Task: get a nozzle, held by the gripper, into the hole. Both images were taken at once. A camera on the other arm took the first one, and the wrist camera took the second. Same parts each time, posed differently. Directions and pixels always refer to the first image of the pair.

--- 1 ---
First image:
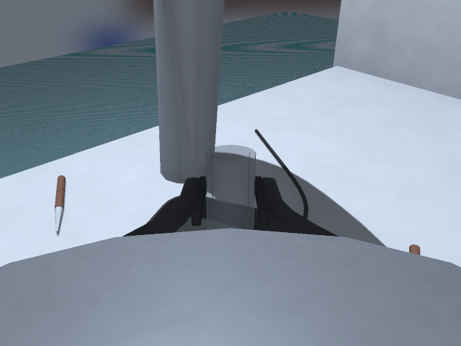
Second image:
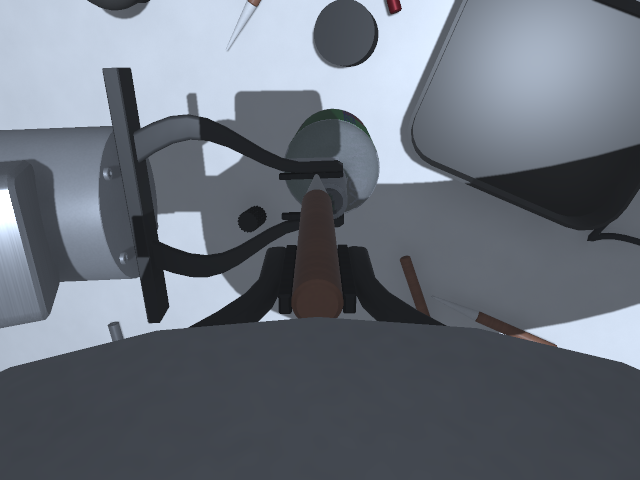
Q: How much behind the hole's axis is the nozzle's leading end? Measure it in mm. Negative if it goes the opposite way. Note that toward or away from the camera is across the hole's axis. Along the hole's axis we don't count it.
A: -4

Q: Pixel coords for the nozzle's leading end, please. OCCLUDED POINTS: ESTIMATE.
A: [193, 158]

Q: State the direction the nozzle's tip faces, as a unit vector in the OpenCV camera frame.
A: [0.01, 0.93, 0.35]

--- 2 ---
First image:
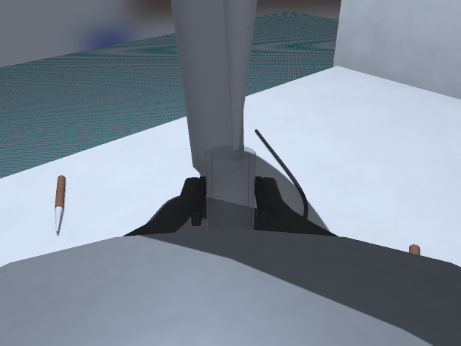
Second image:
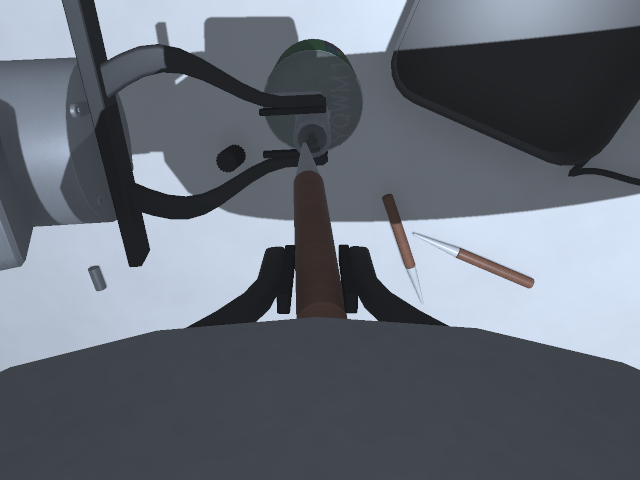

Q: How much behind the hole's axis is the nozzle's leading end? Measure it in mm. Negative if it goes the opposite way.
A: -3

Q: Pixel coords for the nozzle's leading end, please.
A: [235, 148]

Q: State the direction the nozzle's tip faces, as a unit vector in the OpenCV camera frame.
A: [-0.02, 0.94, 0.35]

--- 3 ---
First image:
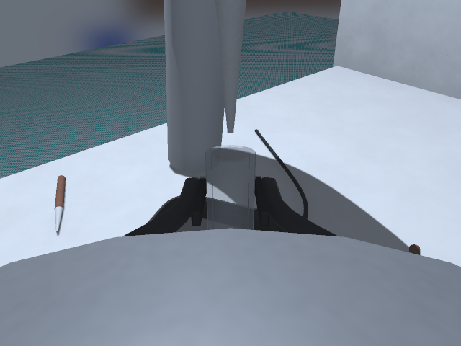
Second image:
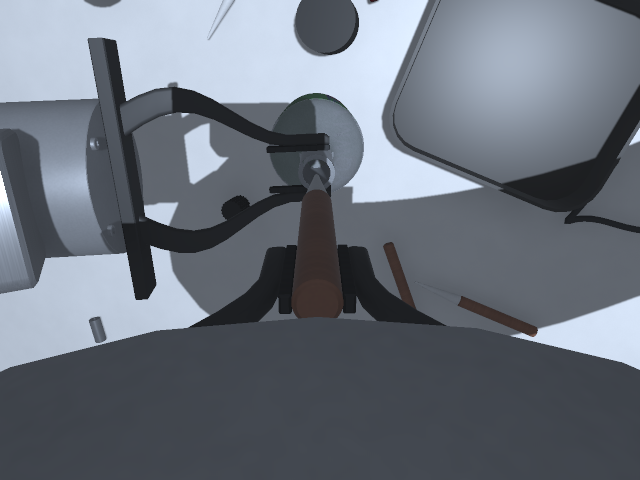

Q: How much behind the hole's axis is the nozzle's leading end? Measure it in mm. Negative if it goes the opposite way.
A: 0

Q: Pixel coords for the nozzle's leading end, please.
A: [230, 132]

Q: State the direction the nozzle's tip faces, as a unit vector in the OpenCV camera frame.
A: [0.00, 0.92, 0.40]

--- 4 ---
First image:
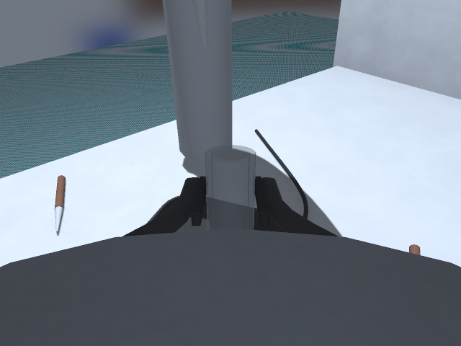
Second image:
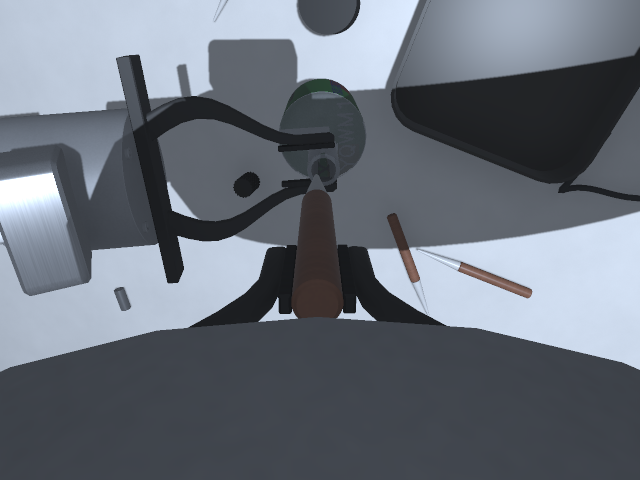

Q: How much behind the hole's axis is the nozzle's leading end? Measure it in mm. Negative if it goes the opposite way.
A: -2

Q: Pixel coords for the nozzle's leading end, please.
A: [204, 46]

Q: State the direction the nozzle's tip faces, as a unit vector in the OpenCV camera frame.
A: [0.09, 0.92, 0.39]

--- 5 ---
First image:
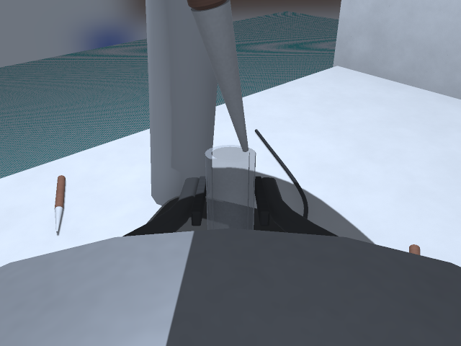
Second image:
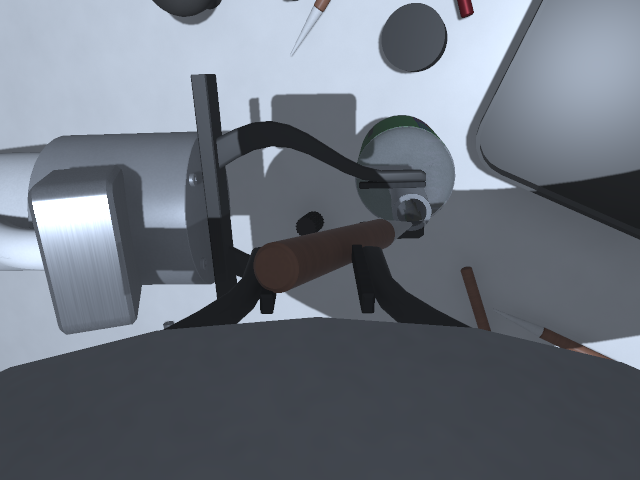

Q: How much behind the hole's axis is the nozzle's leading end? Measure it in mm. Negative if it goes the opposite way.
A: 0

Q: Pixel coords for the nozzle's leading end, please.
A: [245, 150]

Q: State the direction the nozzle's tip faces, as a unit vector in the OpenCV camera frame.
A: [0.22, 0.75, 0.63]
